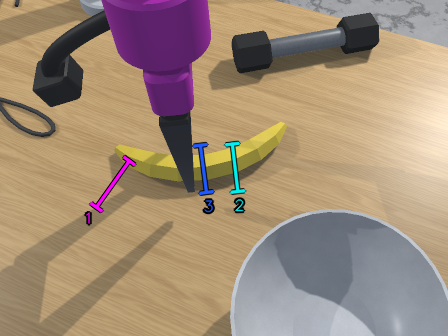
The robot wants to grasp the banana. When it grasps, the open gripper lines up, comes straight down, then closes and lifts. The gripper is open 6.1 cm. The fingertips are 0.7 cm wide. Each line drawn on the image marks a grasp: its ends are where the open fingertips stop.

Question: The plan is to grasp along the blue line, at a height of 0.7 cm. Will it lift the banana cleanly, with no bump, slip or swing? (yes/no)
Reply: yes
